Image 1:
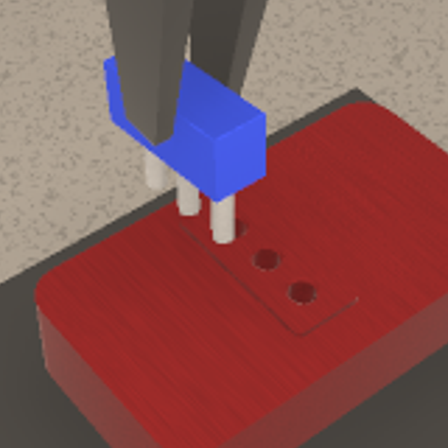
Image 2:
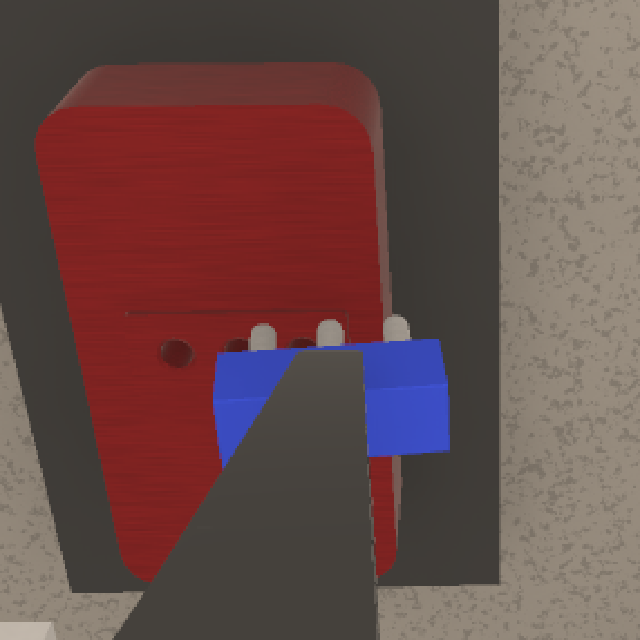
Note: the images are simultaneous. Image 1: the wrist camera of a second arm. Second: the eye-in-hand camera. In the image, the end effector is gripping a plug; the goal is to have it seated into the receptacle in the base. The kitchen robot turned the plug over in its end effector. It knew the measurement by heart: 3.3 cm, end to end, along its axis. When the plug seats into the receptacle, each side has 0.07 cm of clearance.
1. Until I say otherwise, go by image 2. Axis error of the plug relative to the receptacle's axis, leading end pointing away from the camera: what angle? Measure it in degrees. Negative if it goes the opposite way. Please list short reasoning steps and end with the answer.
Leading end at (329, 331)
10 mm back along its center line: (331, 357)
If it were straight, that would be at (324, 357)
The difference has a component of 1.7 px nearer to the camera
At about 4.88 px/mm, that's 1.7 / 4.88 = 0.3 mm
Its rear end leans asin(0.3 / 10) = 2° that way, so its leading end points further from the camera
So: 2
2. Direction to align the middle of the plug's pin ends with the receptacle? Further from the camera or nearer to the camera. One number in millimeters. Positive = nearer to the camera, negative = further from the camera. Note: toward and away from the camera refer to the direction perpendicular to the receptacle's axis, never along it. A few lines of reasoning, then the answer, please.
Image 2: leading end at (329, 331), receptacle at (239, 354)
Image 1: leading end at (189, 208), receptacle at (266, 257)
Let g be the gap along the axis, d the offset away from image 2's camera, and s the offset to the right in image 2
s ≈ 15.0 mm
In image 2 it looks -9.0 mm out along the axis: 0.52 g + 0.86 d - 0.05 s = -9.0
In image 1 it looks -18.5 mm across the axis (right is positive): 0.88 d - 0.48 s = -18.5
Solving: g = 5.4 mm, d = -12.8 mm
So: -12.8
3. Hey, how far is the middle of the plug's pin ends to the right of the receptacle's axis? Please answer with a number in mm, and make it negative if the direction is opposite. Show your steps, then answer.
Leading end at (329, 331), receptacle at (239, 354)
Gap along the axis ≈ 5.5 mm
Pushed straight in, it lands at (332, 317)
Its miss has a component of 80.6 px to the right
Scale that way ≈ 5.39 px/mm
Offset = 80.6 / 5.39 = 15.0 mm
So: 15.0
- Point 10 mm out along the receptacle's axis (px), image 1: (270, 226)
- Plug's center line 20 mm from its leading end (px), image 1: (184, 137)
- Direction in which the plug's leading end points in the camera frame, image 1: [0.08, 0.67, 0.74]
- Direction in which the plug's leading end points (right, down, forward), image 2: [-0.14, -0.53, 0.84]
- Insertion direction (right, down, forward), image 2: [-0.03, -0.53, 0.85]
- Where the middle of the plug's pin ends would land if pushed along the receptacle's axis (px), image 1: (188, 225)
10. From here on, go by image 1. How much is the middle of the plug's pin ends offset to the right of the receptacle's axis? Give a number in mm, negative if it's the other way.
-18.0
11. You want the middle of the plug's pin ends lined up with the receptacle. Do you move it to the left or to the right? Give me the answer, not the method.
Right
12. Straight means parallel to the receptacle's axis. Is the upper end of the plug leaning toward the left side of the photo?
Yes
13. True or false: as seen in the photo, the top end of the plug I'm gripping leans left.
True
